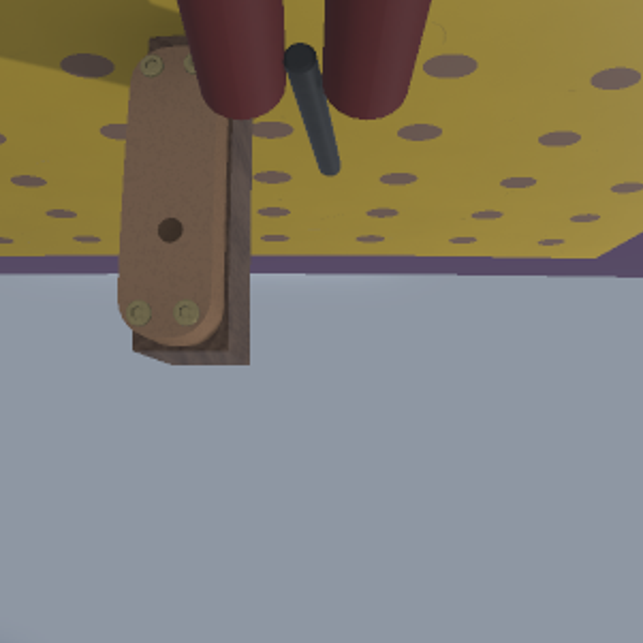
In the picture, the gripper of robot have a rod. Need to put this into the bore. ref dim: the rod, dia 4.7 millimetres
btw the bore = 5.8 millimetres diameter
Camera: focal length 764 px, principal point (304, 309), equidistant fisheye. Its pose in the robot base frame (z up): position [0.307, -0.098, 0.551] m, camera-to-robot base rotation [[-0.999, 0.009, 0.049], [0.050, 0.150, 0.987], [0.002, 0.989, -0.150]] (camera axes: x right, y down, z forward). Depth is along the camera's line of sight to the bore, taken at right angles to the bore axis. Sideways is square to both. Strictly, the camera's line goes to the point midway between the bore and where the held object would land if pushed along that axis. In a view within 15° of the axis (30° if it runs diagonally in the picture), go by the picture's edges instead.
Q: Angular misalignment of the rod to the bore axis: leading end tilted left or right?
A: Right

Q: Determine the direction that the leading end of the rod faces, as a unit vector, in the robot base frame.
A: [-0.06, 1.00, -0.07]

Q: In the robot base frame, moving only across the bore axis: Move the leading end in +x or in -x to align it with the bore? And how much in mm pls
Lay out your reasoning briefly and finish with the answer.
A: Move right ≈ -37.2 mm, along [-0.92, 0.00, -0.39]
Move away from the camera ≈ 5.7 mm, along [0.39, 0.00, -0.92]
x: -37.2 × -0.92 + 5.7 × 0.39 = 36.4 mm
=> +x, 36.4 mm

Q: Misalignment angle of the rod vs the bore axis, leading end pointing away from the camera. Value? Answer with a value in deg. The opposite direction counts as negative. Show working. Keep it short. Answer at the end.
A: Leading end at (329, 166)
50 mm back along its center line: (304, 75)
If it were straight, that would be at (323, 54)
The difference has a component of 12.3 px toward the camera
At about 6.16 px/mm, that's 12.3 / 6.16 = 2.0 mm
Its back end leans asin(2.0 / 50) = 2° that way, so its leading end points away from the camera
=> 2

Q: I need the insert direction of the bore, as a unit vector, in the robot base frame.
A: [0.00, 1.00, 0.00]

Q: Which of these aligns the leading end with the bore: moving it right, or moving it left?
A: Left

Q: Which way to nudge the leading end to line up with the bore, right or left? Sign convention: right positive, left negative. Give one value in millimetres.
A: -37.2

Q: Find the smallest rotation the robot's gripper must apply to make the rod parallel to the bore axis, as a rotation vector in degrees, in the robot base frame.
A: [4, 0, -3]

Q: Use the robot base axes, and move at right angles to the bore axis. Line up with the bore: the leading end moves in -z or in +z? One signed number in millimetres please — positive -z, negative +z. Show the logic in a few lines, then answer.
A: Move right ≈ -37.2 mm, along [-0.92, 0.00, -0.39]
Move away from the camera ≈ 5.7 mm, along [0.39, 0.00, -0.92]
z: -37.2 × -0.39 + 5.7 × -0.92 = 9.3 mm
=> -9.3
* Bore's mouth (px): (170, 229)
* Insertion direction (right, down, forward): [0.05, 0.15, 0.99]
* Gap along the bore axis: 14.2 mm
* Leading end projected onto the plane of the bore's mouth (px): (331, 187)
